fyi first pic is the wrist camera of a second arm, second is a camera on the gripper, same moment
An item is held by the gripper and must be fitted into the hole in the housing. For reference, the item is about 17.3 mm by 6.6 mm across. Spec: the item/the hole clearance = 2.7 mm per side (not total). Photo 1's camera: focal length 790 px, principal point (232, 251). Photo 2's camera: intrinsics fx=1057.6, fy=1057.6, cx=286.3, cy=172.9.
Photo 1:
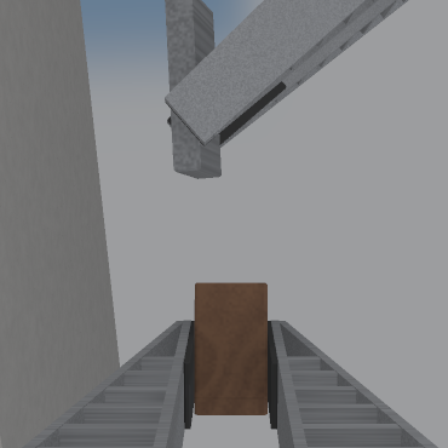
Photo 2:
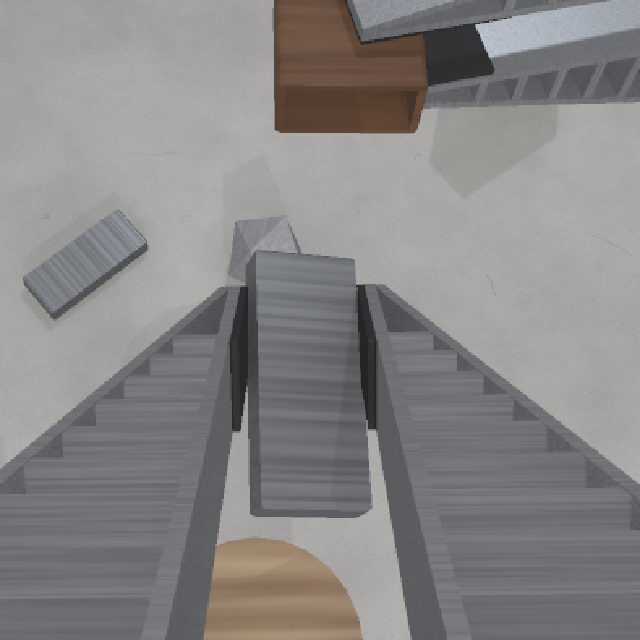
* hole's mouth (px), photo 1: (231, 282)
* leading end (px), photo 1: (198, 174)
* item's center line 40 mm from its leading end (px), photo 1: (189, 7)
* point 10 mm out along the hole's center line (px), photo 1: (231, 238)
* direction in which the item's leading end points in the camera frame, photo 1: [0.05, 1.00, -0.02]
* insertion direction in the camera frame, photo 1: [0.00, 1.00, -0.04]
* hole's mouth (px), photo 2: (349, 110)
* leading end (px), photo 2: (299, 260)
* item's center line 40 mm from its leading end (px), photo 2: (310, 503)
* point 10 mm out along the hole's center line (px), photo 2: (352, 158)
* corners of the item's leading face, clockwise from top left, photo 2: (257, 249), (350, 258), (339, 271), (248, 263)
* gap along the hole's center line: 25.7 mm
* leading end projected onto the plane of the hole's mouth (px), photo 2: (296, 134)
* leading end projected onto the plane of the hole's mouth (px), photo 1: (198, 282)

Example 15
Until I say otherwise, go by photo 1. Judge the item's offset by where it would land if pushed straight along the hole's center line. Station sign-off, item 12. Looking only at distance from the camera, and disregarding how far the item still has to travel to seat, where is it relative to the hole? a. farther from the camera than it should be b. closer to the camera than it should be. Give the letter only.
a

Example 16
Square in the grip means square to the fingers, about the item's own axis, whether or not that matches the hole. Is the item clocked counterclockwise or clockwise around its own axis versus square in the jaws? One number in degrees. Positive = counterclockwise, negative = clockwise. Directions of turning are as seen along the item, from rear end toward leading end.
-18

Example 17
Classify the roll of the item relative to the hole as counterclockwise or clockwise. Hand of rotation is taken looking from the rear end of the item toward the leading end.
clockwise

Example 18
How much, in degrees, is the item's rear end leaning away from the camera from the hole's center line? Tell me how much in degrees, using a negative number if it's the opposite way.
-1

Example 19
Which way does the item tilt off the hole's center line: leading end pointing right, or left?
right

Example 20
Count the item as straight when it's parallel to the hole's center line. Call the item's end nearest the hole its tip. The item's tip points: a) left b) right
b

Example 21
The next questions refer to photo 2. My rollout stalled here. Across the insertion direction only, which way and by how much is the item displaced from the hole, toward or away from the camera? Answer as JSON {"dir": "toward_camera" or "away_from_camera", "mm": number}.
{"dir": "away_from_camera", "mm": 6.9}
